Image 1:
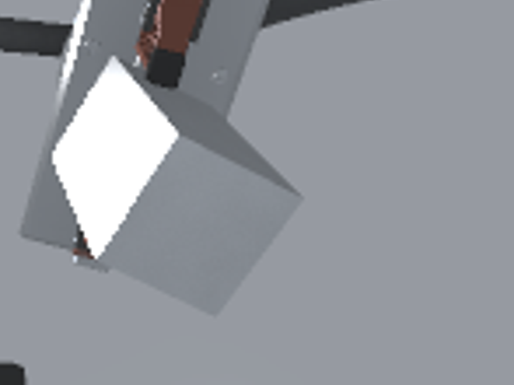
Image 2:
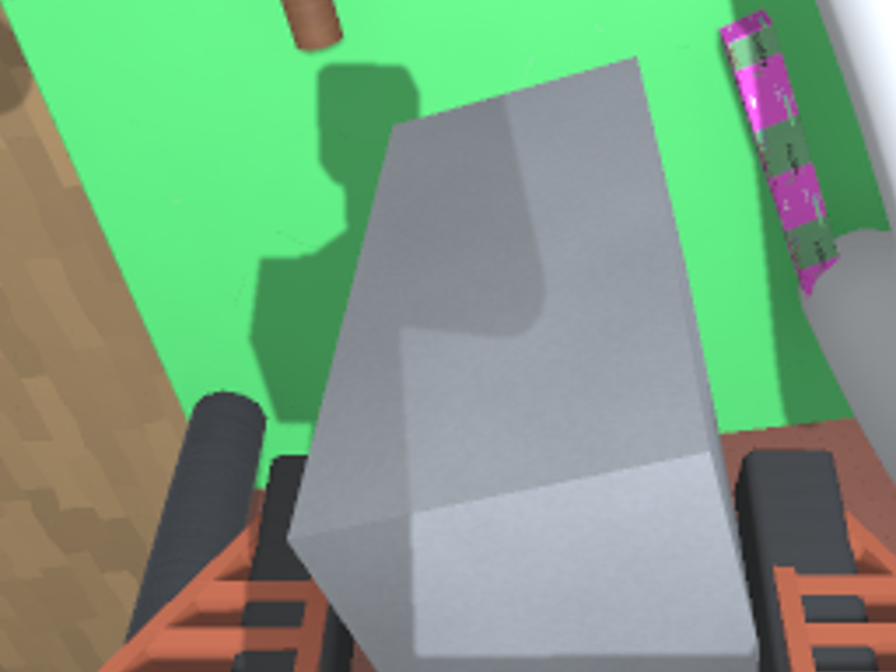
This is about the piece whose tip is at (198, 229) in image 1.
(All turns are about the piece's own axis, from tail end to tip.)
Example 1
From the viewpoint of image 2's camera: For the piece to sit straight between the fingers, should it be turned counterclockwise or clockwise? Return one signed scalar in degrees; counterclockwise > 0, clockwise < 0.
-15.6
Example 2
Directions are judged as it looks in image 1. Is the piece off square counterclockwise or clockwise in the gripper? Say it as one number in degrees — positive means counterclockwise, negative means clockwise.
-15.6
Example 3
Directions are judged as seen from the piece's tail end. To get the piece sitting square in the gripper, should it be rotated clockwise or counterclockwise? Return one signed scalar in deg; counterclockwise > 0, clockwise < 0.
-15.6
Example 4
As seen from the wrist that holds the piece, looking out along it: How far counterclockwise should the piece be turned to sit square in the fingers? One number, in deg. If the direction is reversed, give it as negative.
-15.6
